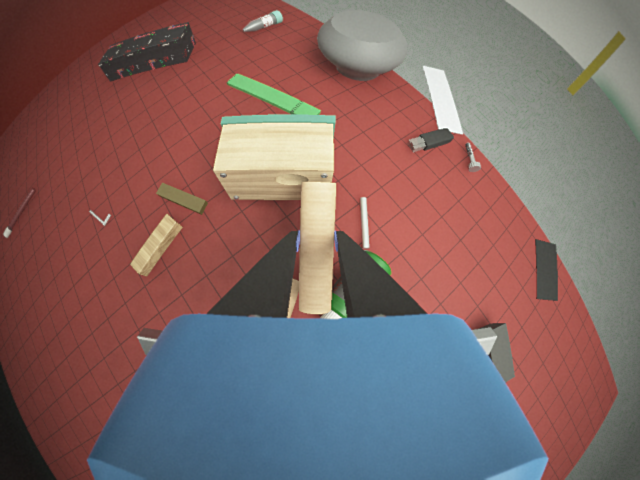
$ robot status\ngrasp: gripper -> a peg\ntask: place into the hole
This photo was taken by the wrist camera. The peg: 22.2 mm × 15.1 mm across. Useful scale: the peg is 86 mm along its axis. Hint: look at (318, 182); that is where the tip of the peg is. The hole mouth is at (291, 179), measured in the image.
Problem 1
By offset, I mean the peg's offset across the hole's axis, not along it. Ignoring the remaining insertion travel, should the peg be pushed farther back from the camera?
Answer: Yes.
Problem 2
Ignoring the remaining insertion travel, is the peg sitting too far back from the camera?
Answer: No.
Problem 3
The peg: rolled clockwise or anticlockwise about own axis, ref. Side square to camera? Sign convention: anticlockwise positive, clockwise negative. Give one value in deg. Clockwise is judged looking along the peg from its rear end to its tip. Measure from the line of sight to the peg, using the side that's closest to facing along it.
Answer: 0
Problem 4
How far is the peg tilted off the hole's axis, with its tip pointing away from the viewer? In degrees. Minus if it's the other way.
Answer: -24
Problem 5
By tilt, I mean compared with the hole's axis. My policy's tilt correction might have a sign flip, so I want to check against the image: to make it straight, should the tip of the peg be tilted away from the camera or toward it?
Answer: The tip should be tilted away from the camera.
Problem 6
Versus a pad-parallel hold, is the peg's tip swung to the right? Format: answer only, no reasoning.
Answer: yes
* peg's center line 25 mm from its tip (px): (317, 221)
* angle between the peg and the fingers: 77°
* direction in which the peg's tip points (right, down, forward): [0.03, -0.99, -0.15]
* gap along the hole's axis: 4.6 mm
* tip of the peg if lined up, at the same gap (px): (291, 185)
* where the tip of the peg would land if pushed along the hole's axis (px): (318, 176)
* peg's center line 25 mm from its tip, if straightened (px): (318, 219)
